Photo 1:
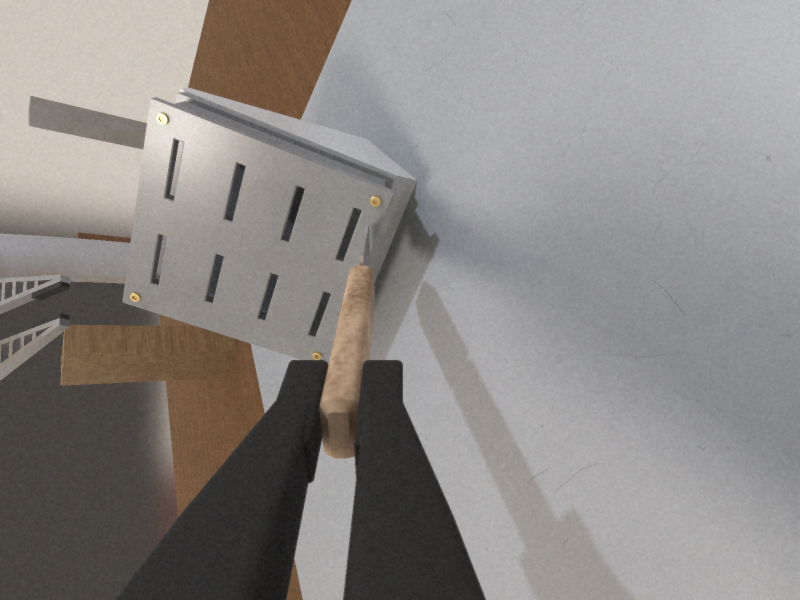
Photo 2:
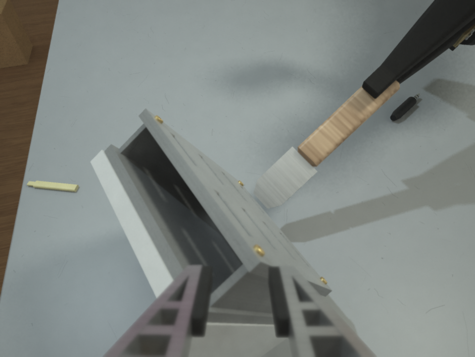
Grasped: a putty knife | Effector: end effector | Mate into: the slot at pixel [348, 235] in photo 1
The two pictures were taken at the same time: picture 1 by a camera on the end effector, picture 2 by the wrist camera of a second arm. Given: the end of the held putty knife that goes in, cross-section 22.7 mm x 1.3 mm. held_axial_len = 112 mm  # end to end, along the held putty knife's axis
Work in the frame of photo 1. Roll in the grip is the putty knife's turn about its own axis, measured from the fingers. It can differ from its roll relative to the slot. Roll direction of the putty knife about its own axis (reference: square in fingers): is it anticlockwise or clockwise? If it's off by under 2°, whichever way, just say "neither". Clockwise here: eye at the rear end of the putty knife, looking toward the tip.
neither
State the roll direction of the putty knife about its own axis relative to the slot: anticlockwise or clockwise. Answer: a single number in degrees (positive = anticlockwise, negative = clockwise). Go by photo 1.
22
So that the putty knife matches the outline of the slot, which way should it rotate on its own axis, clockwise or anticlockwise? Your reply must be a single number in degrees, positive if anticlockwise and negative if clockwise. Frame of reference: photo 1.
-22
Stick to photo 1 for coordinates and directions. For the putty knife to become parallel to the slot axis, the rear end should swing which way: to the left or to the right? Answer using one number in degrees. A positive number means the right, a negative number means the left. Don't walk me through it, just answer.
-1
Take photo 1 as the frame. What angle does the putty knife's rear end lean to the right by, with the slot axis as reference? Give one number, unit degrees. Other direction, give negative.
1
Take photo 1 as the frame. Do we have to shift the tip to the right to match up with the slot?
No
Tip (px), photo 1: [368, 244]
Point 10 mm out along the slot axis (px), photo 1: [345, 244]
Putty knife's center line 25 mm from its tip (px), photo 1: [365, 269]
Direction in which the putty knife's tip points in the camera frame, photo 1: [0.00, -0.47, 0.88]
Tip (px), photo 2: [260, 200]
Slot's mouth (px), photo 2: [252, 199]
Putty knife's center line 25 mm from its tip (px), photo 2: [288, 174]
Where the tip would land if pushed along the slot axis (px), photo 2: [257, 203]
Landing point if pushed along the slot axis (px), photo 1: [369, 242]
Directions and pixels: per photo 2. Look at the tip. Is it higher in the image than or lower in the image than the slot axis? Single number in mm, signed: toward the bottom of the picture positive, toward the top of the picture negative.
4.2
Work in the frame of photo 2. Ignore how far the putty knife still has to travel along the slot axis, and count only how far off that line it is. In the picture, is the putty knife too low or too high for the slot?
It's too low in the picture.
